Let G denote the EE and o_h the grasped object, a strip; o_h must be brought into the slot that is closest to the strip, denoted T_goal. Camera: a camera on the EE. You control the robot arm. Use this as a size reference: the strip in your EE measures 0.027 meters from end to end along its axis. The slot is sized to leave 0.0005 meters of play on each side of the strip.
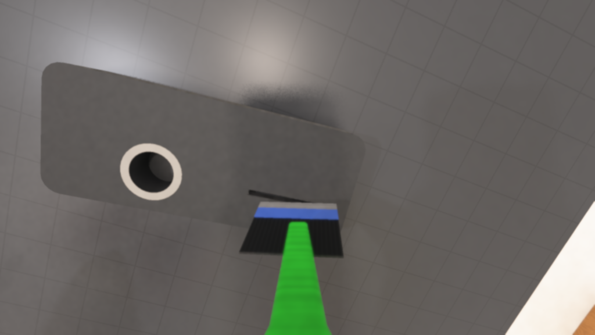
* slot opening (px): (285, 199)
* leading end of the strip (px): (298, 204)
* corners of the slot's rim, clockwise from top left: (249, 189), (321, 204), (320, 209), (248, 194)
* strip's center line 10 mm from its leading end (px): (295, 219)
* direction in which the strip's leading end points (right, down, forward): [0.07, -0.36, 0.93]
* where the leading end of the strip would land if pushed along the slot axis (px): (296, 198)
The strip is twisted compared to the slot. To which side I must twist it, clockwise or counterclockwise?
Clockwise
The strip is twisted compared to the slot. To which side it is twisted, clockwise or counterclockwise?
Counterclockwise
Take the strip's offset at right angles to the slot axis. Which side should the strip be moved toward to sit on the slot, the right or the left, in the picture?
left
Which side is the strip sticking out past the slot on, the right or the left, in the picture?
right
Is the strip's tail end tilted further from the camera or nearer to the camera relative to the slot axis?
further
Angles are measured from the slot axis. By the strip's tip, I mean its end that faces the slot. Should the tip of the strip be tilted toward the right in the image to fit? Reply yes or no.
no
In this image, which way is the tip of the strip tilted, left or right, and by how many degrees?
Right, 9 degrees
